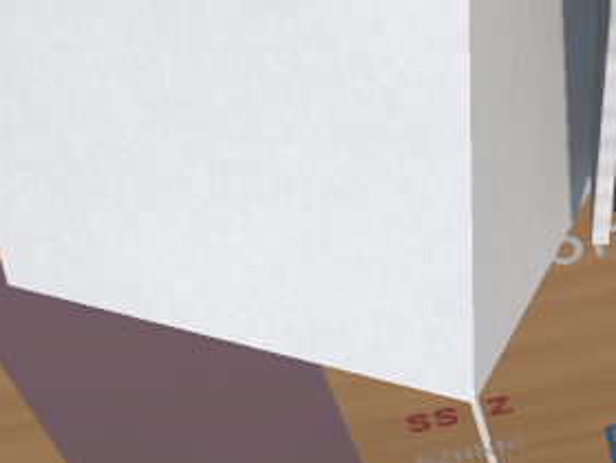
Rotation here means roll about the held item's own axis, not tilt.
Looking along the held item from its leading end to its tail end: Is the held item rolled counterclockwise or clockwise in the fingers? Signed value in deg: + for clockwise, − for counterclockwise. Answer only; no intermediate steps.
-19

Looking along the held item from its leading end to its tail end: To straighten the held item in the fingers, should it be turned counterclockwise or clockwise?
clockwise

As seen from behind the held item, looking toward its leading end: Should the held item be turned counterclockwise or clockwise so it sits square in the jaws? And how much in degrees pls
19° counterclockwise
